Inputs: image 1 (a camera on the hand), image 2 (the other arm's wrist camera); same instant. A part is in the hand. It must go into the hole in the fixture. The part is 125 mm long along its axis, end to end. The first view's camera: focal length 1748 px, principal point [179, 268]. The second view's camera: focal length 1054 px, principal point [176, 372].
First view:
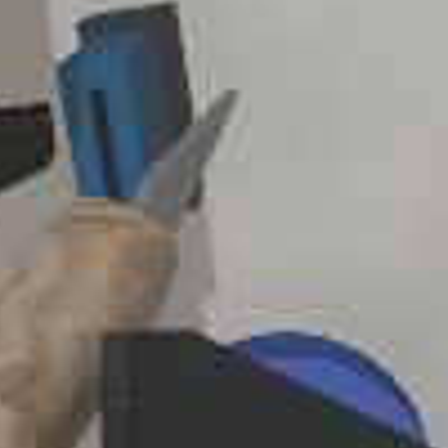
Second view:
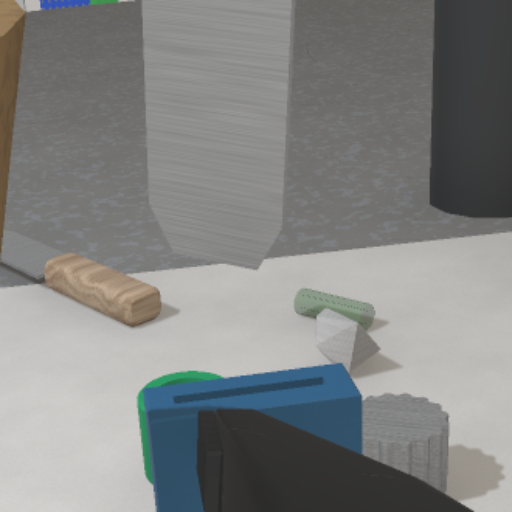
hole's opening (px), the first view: [108, 163]
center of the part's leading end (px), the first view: [211, 149]
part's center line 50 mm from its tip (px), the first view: [137, 239]
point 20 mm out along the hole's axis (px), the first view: [94, 183]
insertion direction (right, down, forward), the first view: [0.05, -0.20, 0.98]
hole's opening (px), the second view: [249, 390]
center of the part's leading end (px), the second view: [215, 260]
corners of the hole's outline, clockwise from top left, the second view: [172, 396], [322, 376], [326, 383], [174, 403]
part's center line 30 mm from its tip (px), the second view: [216, 69]
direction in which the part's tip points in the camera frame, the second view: [0.02, 0.82, 0.57]
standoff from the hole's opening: 14.6 mm
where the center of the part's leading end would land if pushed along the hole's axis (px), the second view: [221, 345]
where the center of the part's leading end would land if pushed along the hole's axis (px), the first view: [214, 136]

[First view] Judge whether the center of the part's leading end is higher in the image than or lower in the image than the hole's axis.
higher

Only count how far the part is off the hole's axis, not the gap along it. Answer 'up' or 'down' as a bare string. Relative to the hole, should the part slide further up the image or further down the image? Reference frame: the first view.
down

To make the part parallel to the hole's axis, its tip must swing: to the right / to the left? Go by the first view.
left

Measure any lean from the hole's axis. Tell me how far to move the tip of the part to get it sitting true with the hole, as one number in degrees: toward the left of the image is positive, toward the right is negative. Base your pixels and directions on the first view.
7.6°

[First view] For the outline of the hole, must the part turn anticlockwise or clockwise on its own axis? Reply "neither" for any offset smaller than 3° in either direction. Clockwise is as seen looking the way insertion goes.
anticlockwise

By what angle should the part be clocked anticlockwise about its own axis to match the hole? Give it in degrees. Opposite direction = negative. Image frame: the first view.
+32.8

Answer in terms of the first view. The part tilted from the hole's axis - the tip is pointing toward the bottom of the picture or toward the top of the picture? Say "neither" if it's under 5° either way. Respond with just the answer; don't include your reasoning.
neither

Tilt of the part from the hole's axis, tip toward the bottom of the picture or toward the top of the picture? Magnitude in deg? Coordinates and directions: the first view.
up, 3.9°

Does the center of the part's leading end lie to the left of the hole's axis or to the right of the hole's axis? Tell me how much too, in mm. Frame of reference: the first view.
right, 15.8 mm

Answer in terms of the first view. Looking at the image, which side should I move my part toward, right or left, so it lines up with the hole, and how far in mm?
Left, 15.8 mm

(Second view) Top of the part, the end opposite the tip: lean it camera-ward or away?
Away

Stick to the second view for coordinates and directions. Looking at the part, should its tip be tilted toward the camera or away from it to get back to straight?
toward
